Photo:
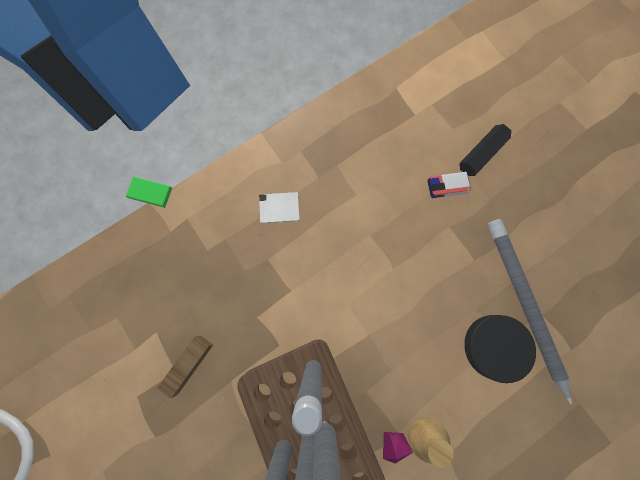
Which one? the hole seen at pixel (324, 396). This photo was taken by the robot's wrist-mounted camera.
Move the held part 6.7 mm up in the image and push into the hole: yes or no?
No. Tilt the held part's tail end 2° up in the image, pivoting on its leading end. Then make that move, and slide it straight in.
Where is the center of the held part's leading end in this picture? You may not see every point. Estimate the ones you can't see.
(324, 422)
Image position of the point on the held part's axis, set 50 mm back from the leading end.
(326, 462)
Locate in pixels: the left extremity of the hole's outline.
(316, 396)
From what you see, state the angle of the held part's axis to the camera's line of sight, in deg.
18°
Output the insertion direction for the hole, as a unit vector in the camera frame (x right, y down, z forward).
[0.00, 0.20, 0.98]
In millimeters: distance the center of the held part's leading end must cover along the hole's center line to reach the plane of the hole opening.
Unclear when looking along the axis: probably 14 to 41 mm. A side view would help.
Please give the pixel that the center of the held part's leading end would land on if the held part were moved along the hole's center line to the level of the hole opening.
(324, 407)
